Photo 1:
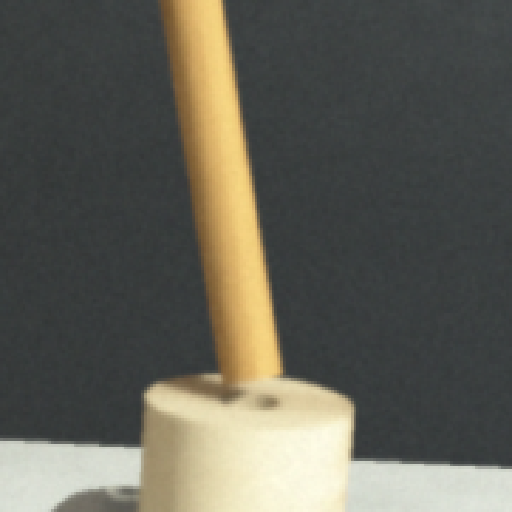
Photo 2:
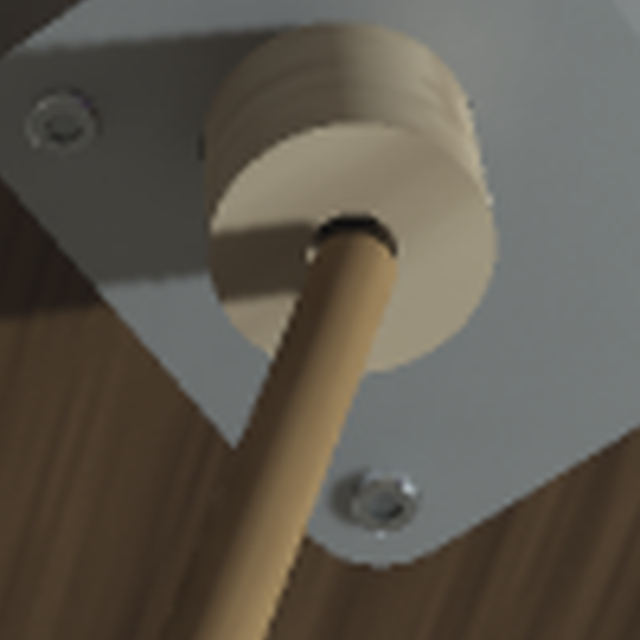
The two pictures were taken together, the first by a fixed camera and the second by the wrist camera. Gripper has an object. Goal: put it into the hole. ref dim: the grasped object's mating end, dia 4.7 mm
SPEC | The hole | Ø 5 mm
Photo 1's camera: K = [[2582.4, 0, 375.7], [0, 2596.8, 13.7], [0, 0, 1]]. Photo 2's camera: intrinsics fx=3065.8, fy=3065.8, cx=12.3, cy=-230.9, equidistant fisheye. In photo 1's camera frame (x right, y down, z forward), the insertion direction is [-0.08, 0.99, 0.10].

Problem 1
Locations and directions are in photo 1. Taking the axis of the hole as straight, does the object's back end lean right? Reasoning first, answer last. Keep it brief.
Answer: Tip at [251, 378]
20 mm back along its center line: [211, 125]
If it were straight, that would be at [270, 125]
The difference has a component of 60.1 px left
At about 12.79 px/mm, that's 60.1 / 12.79 = 4.7 mm
Its back end leans asin(4.7 / 20) = 14° that way, so its tip points right
Final answer: No

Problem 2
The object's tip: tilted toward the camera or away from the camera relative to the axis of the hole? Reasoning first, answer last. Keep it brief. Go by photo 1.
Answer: If it were straight, the object would be seen about 76° from end-on
It's seen about 85° from end-on
Its back end leans 85 - 76 = 9° away from the camera, so its tip points toward the camera
Final answer: Toward
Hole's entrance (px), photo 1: [249, 401]
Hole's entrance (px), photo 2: [352, 252]
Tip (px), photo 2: [355, 267]
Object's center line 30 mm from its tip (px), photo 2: [223, 606]
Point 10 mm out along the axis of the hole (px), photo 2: [364, 343]
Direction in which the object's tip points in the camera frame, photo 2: [0.30, -0.41, 0.86]
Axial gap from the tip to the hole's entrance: 1.8 mm
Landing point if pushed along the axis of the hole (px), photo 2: [353, 252]
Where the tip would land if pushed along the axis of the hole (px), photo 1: [250, 401]
